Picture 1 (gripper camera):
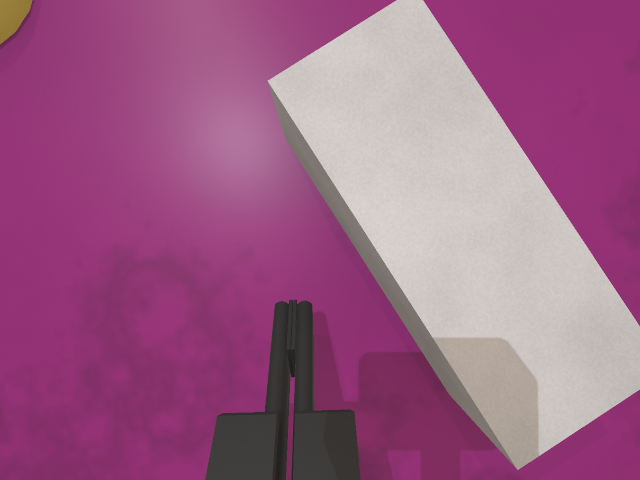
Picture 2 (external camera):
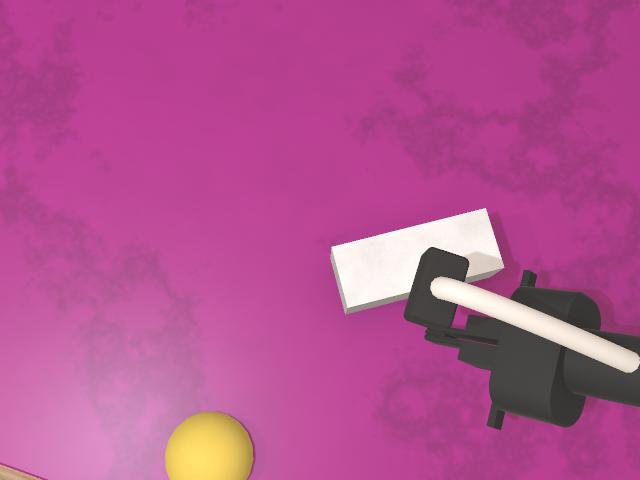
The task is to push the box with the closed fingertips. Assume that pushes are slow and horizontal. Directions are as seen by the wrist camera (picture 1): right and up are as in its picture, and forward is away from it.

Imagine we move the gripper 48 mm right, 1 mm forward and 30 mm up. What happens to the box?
It slides along with almost no turn.
